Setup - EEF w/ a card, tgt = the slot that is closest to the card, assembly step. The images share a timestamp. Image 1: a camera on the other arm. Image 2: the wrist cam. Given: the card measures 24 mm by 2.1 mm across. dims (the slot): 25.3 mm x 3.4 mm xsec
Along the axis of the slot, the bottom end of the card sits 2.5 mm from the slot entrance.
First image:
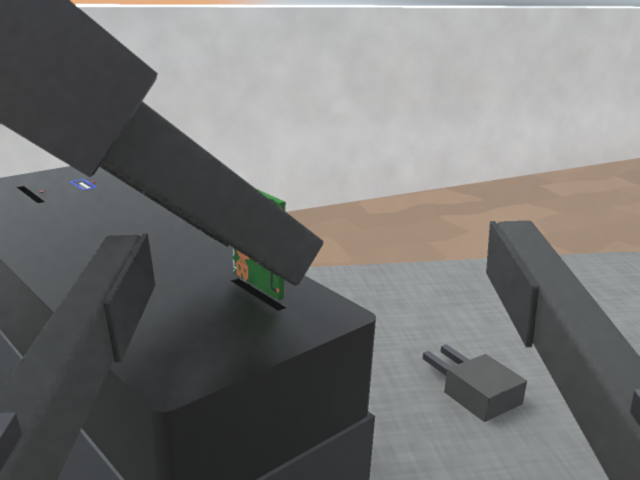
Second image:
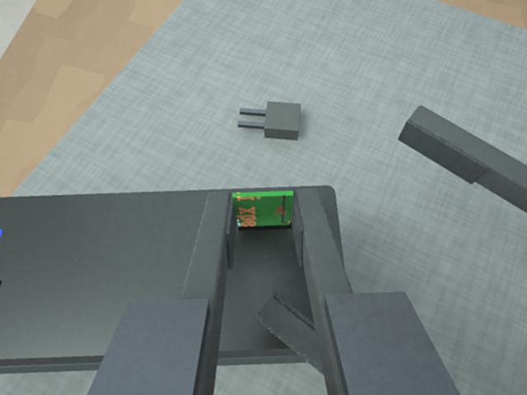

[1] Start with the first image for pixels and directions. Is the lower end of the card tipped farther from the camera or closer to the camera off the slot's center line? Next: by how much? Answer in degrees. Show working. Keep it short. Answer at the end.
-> Lower end at [257, 285]
10 mm back along its center line: [257, 257]
If it were straight, that would be at [257, 257]
The difference has a component of 0.0 px closer to the camera
At about 1.34 px/mm, that's 0.0 / 1.34 = 0.0 mm
Its back end leans asin(0.0 / 10) = 0° that way
Final answer: 0°
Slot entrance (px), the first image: [258, 293]
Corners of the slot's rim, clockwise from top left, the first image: [230, 280], [239, 277], [287, 307], [278, 310]
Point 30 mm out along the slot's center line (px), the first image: [258, 205]
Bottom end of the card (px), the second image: [264, 223]
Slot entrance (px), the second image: [265, 226]
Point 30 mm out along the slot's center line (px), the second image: [264, 198]
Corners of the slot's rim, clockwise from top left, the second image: [238, 223], [291, 221], [292, 228], [238, 230]
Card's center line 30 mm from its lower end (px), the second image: [263, 196]
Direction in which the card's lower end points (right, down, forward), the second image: [0.01, 0.43, 0.90]
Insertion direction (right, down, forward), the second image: [0.01, 0.43, 0.90]
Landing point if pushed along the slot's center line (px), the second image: [264, 225]
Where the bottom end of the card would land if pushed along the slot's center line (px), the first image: [257, 292]
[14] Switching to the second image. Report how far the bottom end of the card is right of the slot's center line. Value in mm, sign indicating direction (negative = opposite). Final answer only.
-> -0.5
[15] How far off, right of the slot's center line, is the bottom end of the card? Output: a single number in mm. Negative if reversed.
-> -0.5
